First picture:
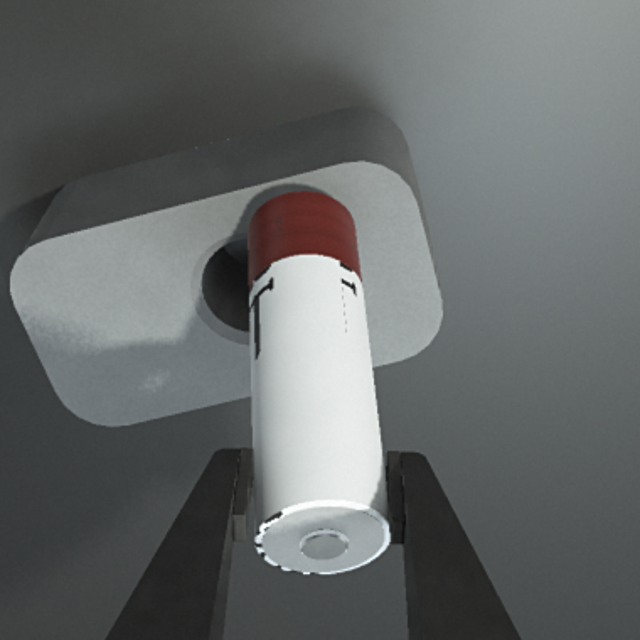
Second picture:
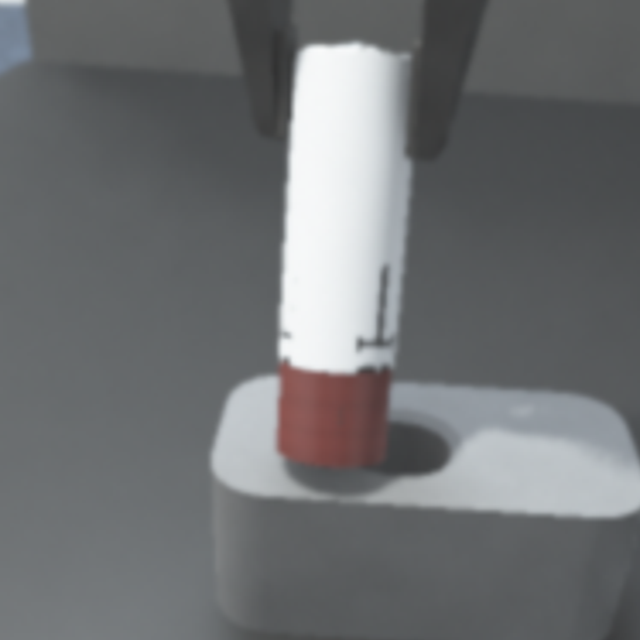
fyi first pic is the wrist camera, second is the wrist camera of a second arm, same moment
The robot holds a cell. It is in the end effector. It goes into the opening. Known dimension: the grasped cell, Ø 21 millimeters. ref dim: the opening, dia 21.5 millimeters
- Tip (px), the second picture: x=330, y=453
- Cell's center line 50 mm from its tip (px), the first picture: x=316, y=436
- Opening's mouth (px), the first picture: x=253, y=290
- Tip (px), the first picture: x=301, y=231
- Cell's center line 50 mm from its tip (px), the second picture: x=349, y=179
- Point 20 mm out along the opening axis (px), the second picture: x=408, y=353
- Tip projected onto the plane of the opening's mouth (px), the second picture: x=329, y=468
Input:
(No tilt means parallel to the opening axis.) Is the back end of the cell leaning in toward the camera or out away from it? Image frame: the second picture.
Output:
away
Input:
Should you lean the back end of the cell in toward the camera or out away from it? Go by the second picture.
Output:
toward
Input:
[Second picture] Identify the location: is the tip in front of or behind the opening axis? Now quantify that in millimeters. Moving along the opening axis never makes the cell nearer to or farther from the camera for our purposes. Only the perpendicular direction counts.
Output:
In front, 11.4 mm
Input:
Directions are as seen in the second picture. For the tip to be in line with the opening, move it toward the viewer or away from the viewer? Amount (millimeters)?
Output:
Away, 11.4 mm
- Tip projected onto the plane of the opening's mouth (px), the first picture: x=302, y=224
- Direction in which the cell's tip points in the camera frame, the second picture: [-0.08, 0.96, 0.26]
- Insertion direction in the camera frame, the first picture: [-0.02, -0.50, 0.86]
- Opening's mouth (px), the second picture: x=400, y=441
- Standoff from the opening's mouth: 3.4 mm
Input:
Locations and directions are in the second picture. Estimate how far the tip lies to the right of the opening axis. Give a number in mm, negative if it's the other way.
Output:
-13.6
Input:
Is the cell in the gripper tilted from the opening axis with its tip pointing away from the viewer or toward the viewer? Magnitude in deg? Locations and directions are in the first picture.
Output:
Toward, 18°
